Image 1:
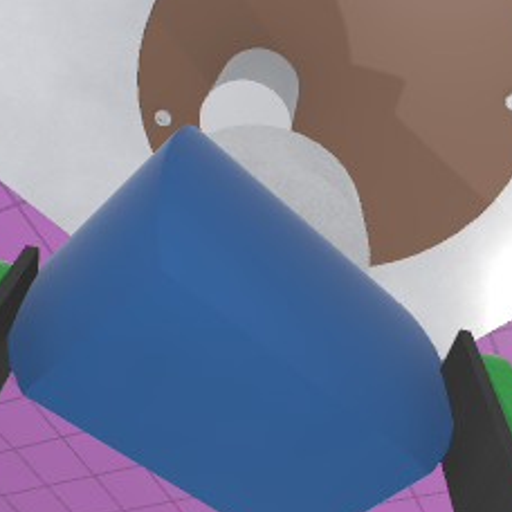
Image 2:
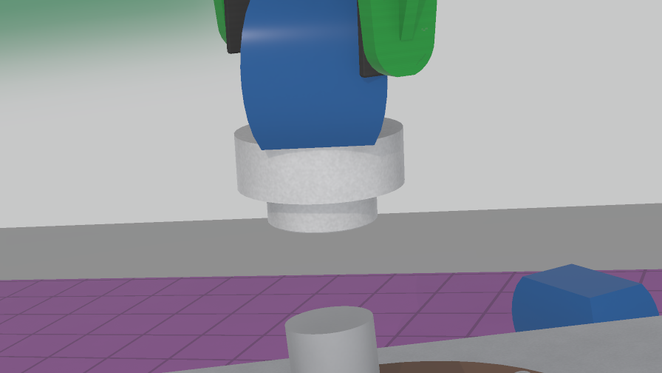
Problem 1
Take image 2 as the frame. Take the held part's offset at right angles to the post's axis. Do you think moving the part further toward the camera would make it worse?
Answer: Yes
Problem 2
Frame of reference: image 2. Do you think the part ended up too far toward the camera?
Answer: Yes
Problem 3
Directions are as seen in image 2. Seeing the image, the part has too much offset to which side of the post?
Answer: The right
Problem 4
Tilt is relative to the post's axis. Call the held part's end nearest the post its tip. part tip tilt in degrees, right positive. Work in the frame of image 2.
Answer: -4
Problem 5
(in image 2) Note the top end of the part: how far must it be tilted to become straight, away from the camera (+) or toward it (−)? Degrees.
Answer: 3°
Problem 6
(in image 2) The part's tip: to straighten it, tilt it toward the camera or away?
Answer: Toward, by 3°.
